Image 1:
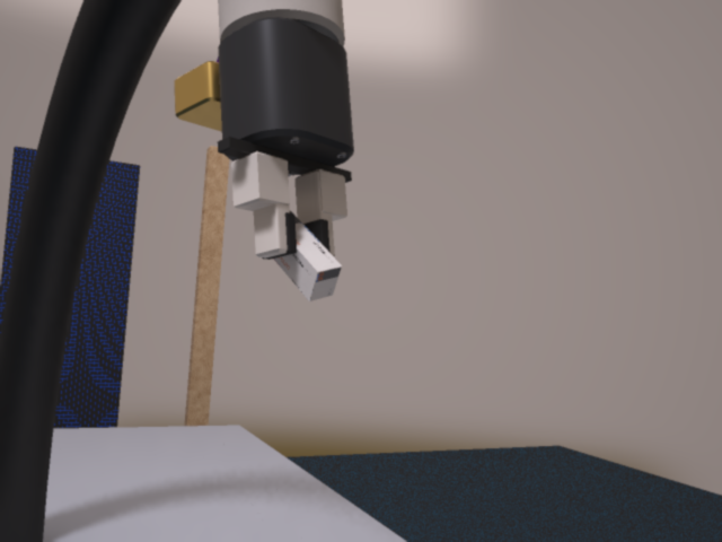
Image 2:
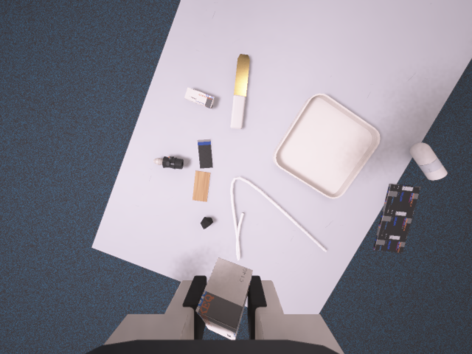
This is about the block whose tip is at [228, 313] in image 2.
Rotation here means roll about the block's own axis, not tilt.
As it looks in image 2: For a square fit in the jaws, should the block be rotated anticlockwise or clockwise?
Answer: Anticlockwise
